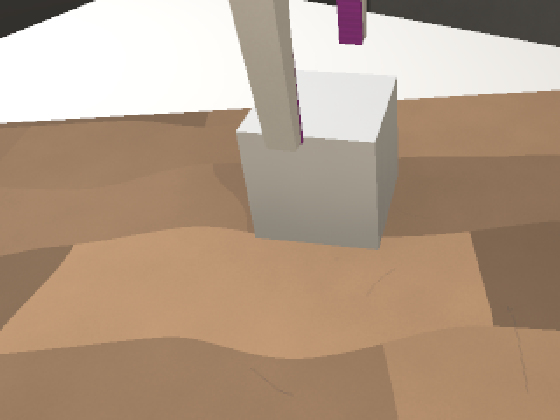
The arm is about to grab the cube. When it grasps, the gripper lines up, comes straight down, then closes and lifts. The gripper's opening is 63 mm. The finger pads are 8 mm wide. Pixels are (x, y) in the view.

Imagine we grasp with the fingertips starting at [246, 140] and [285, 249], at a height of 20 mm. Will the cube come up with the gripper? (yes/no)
no
